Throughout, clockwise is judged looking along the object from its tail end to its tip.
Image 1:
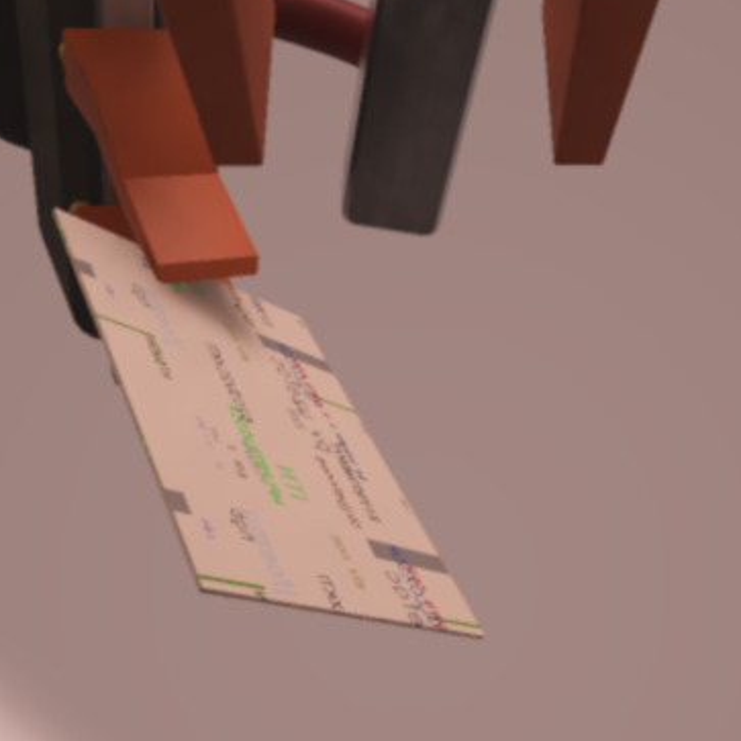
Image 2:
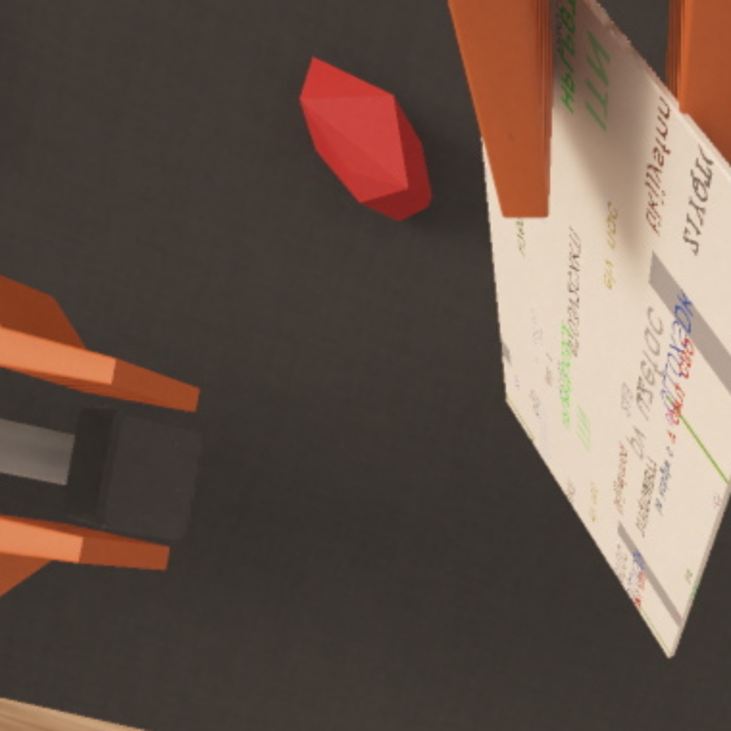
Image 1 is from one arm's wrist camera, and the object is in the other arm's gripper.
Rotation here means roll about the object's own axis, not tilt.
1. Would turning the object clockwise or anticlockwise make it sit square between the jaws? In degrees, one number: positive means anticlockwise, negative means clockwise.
-30
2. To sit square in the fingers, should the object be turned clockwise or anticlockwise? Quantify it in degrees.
30 degrees clockwise
